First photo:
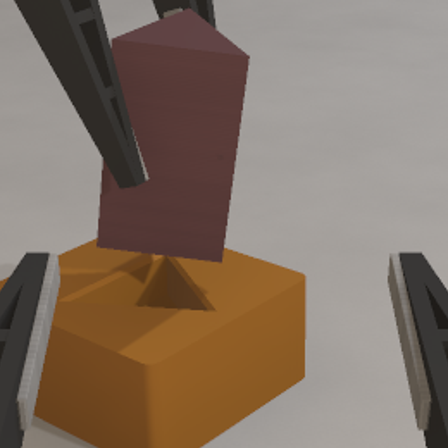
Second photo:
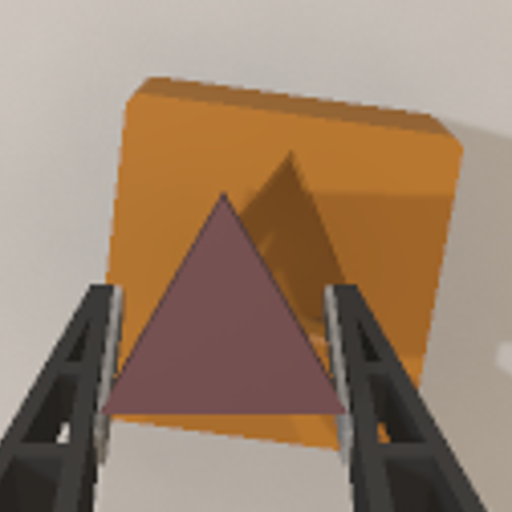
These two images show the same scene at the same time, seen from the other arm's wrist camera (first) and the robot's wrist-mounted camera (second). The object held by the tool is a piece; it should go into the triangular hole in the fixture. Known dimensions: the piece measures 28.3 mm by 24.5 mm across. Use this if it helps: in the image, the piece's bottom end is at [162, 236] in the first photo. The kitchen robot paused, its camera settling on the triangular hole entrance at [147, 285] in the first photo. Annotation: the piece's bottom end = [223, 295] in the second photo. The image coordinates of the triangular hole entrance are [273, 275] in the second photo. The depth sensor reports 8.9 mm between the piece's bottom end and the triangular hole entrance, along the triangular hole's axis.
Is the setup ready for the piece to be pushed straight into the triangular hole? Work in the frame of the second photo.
Not yet. Swing the piece's tail end 10° away from the viewer, pivoting on its tip. Twist it 8° clockwise, as seen from its tail end. Shift the piece 8 mm to the right and 1 mm toward the viewer. Then push it straight in.
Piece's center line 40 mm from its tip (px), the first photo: [179, 76]
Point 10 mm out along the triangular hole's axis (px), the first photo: [145, 245]
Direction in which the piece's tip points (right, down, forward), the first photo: [-0.11, 0.86, 0.49]
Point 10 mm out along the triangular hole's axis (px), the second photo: [274, 292]
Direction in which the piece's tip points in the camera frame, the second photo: [0.00, -0.08, 1.00]
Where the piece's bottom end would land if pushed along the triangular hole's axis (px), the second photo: [224, 280]
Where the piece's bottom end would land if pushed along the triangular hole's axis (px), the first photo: [164, 271]

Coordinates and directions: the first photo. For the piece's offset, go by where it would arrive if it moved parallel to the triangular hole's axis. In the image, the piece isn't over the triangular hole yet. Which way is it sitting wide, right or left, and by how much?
Right, 4 mm

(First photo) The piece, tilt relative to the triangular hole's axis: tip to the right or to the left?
Left

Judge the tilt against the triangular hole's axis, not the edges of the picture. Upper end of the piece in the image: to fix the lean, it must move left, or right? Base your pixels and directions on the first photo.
left
